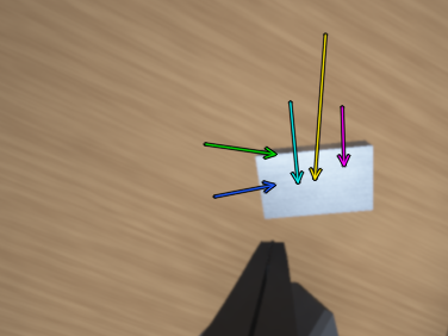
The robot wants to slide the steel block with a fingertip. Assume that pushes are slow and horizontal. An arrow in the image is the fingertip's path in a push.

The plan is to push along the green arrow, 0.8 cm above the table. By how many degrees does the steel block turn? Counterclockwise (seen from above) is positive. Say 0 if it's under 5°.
-8
